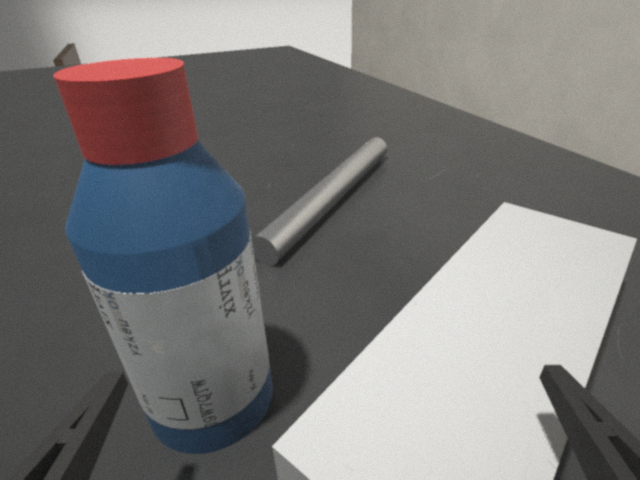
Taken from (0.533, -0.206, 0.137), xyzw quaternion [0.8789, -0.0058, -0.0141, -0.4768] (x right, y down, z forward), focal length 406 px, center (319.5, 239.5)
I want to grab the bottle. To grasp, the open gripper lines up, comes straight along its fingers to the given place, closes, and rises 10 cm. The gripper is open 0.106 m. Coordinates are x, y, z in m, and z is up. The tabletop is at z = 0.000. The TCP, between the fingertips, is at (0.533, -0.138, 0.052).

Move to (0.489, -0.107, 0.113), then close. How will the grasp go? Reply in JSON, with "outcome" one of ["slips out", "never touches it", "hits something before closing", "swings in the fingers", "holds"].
{"outcome": "holds"}

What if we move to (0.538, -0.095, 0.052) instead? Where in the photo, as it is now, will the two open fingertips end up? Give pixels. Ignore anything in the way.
(188, 275) and (497, 268)

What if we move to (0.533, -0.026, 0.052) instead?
(218, 188) and (436, 182)

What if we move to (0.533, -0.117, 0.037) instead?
(166, 353) and (497, 347)
